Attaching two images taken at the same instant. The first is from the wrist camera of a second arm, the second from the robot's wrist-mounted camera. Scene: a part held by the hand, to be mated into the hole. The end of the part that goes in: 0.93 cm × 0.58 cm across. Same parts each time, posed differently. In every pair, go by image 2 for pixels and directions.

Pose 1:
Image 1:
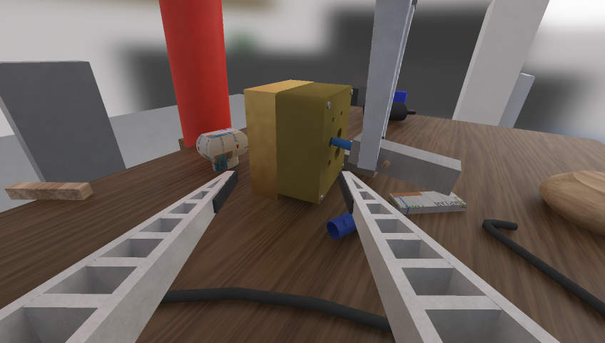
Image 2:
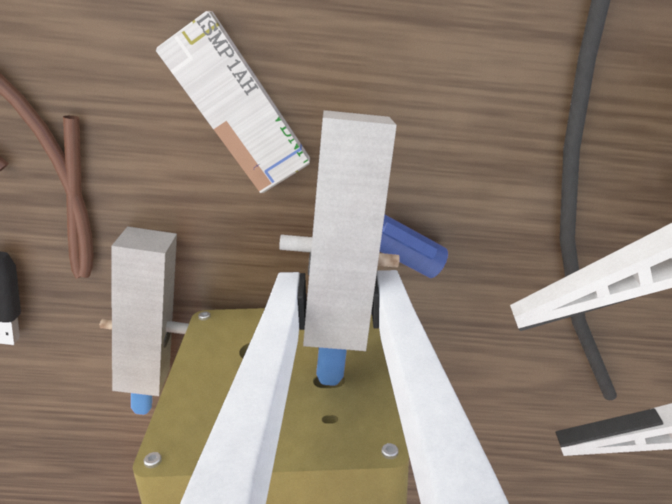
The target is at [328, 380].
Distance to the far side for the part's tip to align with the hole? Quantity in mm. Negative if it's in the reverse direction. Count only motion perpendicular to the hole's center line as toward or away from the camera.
1.9
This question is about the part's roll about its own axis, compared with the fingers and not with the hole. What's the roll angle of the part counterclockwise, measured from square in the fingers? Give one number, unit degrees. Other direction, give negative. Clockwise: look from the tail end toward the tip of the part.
0
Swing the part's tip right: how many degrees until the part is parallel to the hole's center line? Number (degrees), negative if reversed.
7
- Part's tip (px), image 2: [329, 381]
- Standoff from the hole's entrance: 1.1 mm

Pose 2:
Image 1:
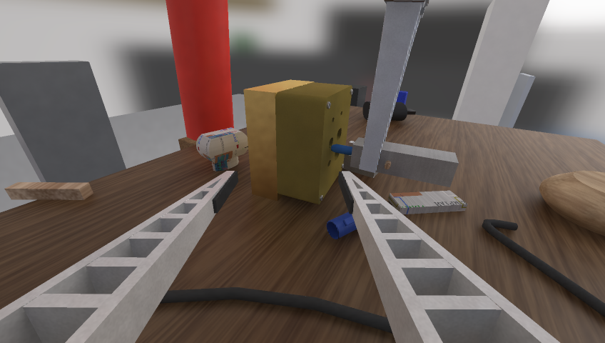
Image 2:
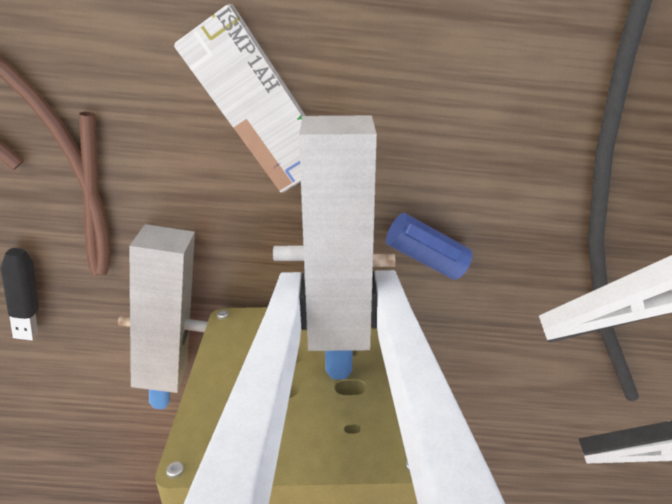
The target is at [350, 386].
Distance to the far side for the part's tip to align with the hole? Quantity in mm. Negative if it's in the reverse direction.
-5.6
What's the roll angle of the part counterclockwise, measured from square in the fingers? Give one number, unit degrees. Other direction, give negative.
0
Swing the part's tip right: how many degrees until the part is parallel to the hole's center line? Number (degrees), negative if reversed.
1
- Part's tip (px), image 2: [338, 375]
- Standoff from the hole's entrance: 0.2 mm

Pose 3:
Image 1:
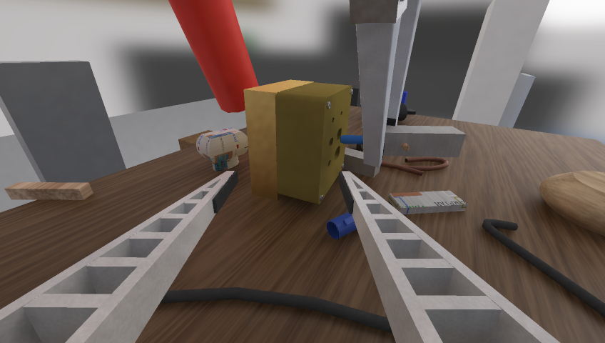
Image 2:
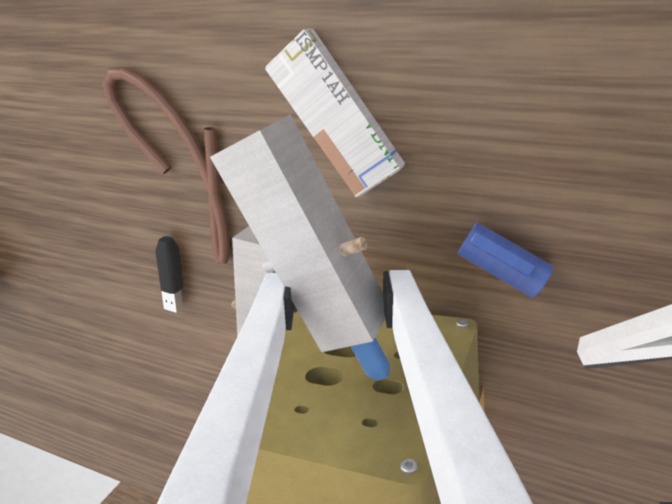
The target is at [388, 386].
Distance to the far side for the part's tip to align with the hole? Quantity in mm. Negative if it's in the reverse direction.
3.4
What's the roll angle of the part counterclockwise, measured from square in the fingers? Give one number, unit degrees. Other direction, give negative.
-26
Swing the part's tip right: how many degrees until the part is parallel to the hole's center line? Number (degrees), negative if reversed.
-19
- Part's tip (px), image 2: [381, 375]
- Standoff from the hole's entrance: 7.3 mm

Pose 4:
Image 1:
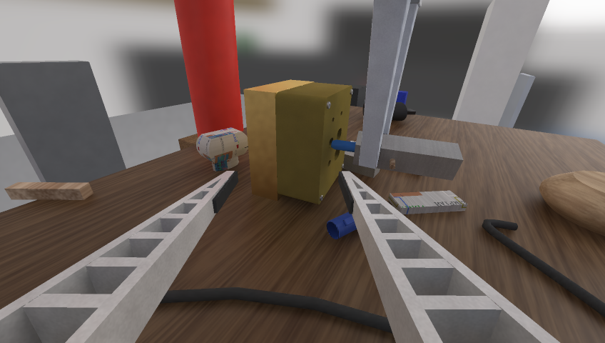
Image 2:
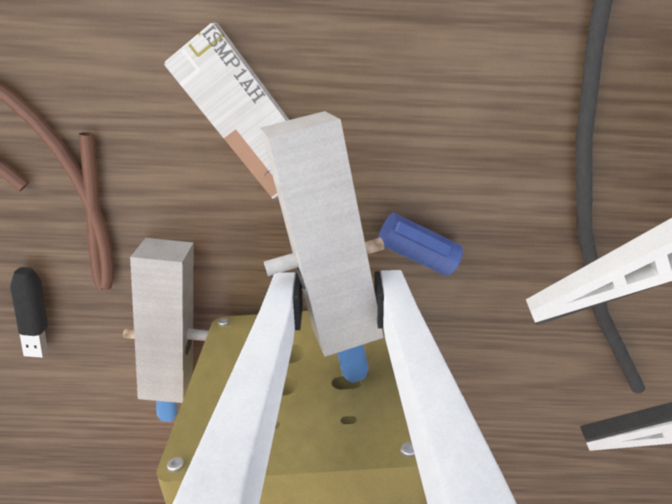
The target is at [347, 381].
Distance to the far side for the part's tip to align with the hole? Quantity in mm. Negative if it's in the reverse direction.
0.3
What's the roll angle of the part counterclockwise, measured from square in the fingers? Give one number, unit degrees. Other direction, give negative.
14
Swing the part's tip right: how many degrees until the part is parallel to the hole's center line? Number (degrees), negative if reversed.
-7
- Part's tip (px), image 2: [356, 377]
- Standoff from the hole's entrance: 1.8 mm

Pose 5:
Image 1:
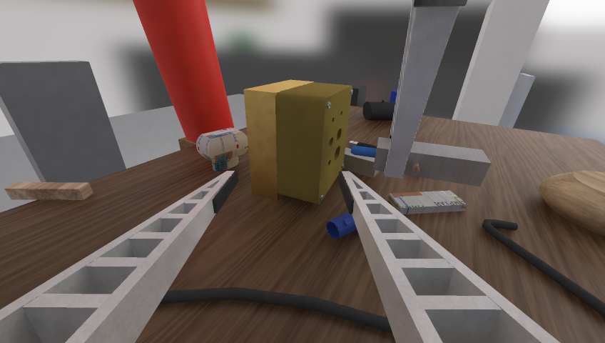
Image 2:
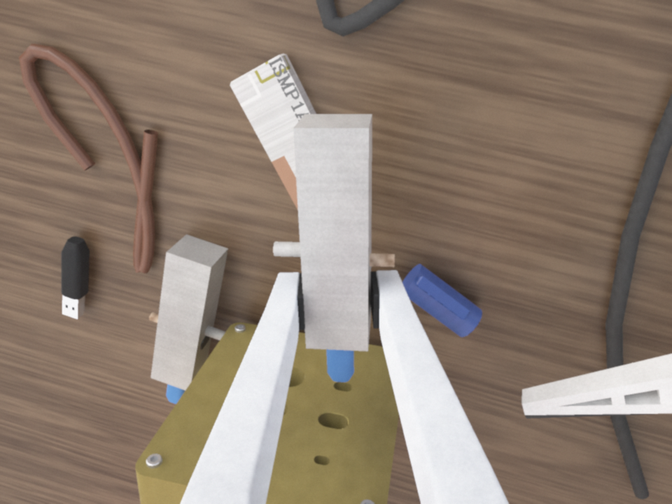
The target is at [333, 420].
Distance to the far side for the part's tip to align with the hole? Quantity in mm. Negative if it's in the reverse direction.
-2.4
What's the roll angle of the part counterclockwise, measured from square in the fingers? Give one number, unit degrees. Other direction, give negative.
-7
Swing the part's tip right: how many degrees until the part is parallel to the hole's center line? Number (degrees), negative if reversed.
-5
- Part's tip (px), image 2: [340, 378]
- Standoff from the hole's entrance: 17.2 mm

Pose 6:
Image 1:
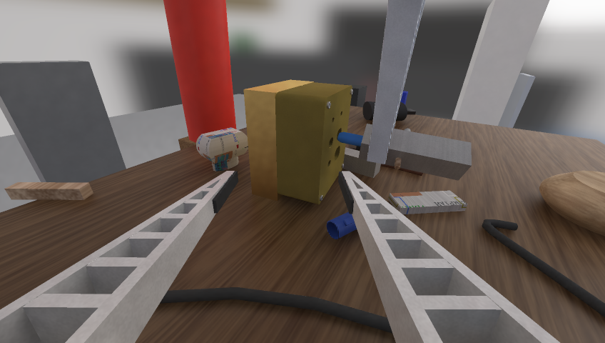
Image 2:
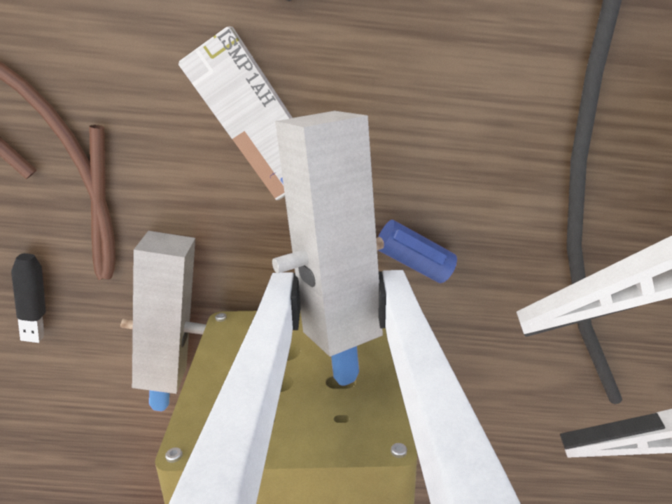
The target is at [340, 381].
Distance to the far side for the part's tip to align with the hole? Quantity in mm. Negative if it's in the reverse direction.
6.8
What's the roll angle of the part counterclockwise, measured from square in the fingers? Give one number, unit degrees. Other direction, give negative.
30
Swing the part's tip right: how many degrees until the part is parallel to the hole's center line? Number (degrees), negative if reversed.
-4
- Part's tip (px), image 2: [347, 380]
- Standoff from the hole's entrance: 6.1 mm
